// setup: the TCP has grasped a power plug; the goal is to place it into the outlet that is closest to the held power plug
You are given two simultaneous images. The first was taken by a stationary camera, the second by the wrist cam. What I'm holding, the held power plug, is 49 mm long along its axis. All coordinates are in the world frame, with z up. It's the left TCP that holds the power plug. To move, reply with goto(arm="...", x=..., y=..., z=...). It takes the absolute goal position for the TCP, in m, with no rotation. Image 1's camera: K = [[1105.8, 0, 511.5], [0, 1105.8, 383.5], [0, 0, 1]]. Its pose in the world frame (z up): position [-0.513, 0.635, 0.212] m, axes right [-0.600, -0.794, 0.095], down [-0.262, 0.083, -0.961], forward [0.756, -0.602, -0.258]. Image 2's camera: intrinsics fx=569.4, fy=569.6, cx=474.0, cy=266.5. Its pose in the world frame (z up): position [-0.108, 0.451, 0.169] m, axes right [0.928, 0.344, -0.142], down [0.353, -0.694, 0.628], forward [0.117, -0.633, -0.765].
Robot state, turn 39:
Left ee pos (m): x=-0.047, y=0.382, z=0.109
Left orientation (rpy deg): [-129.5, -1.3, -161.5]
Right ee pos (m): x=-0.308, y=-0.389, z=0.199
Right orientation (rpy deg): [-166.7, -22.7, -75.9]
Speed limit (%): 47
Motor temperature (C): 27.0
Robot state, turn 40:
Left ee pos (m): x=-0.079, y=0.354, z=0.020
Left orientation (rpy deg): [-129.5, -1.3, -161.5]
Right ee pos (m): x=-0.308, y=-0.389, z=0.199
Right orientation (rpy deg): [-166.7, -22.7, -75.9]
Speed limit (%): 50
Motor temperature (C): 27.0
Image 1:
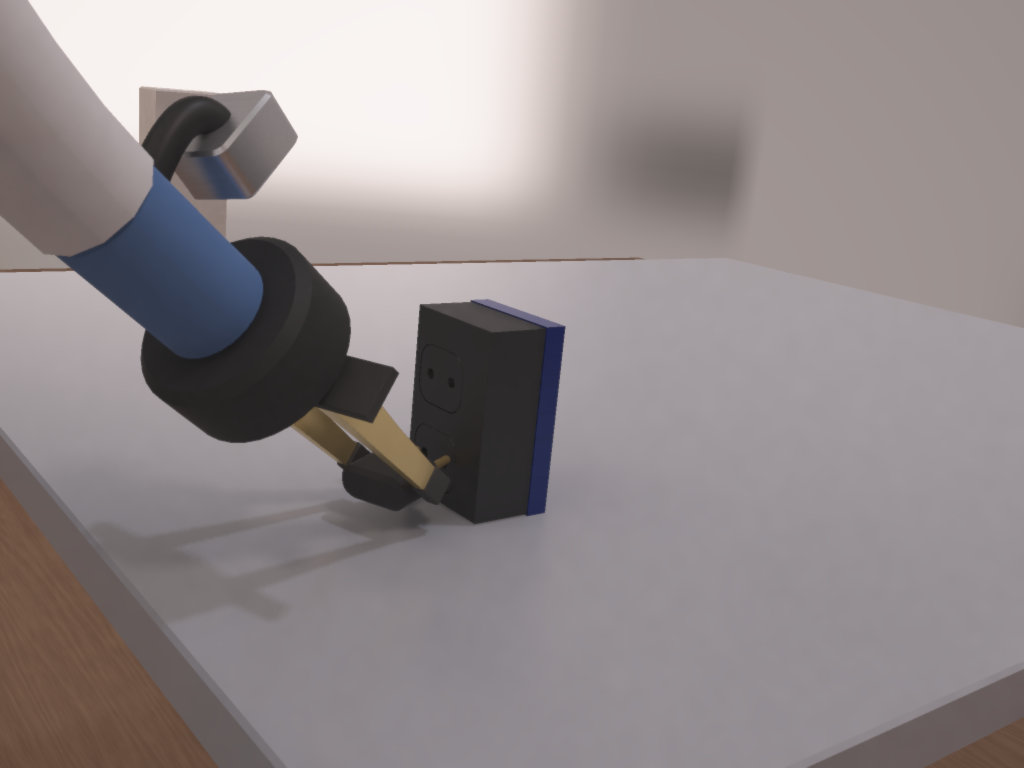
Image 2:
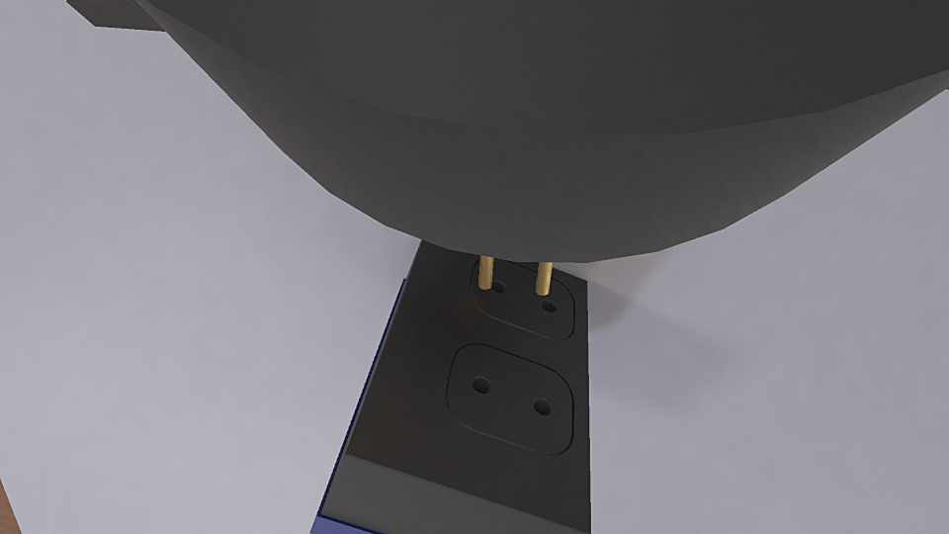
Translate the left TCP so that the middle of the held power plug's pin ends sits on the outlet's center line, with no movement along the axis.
goto(arm="left", x=-0.073, y=0.354, z=0.016)
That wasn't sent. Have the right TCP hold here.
goto(arm="right", x=-0.308, y=-0.389, z=0.199)
